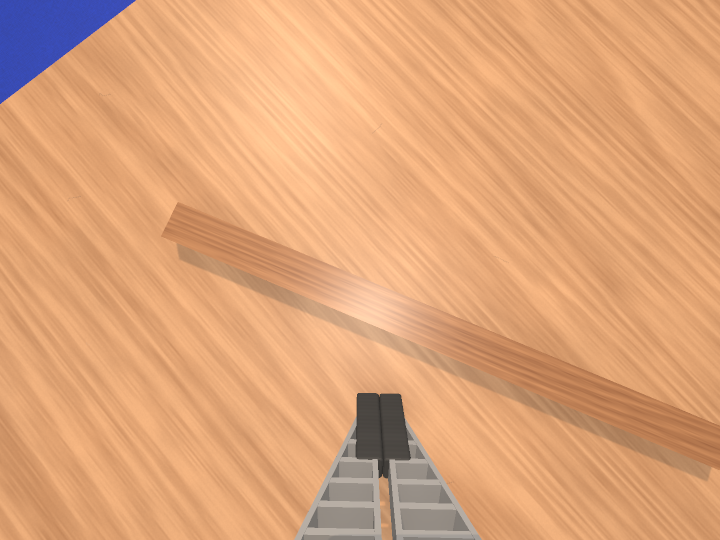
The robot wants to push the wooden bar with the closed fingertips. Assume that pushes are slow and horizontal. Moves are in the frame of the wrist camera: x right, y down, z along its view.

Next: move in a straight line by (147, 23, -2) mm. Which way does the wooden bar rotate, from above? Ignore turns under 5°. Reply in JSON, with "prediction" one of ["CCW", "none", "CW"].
{"prediction": "none"}

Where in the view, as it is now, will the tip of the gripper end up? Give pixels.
(709, 455)
